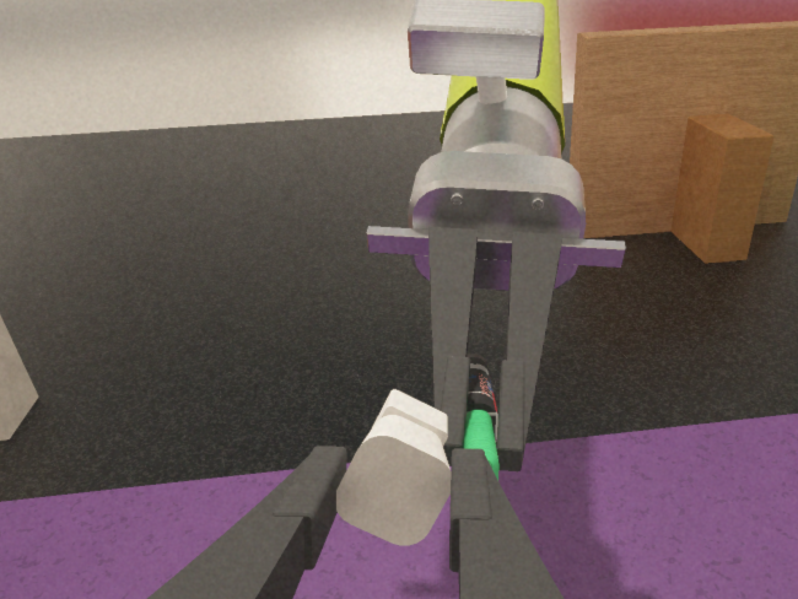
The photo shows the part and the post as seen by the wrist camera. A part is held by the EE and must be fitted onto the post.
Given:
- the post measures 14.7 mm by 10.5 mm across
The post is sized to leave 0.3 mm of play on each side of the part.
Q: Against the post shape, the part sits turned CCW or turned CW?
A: CW
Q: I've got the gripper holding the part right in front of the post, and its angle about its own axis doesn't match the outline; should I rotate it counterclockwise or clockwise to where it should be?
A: Rotate it 27° counterclockwise.
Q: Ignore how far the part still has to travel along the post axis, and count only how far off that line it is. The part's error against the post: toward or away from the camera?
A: Toward
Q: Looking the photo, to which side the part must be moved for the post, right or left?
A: Right
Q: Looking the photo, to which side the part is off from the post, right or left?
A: Left
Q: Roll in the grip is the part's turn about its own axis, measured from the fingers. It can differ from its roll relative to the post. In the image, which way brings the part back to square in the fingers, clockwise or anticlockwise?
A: anticlockwise
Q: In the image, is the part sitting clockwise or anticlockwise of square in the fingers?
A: clockwise
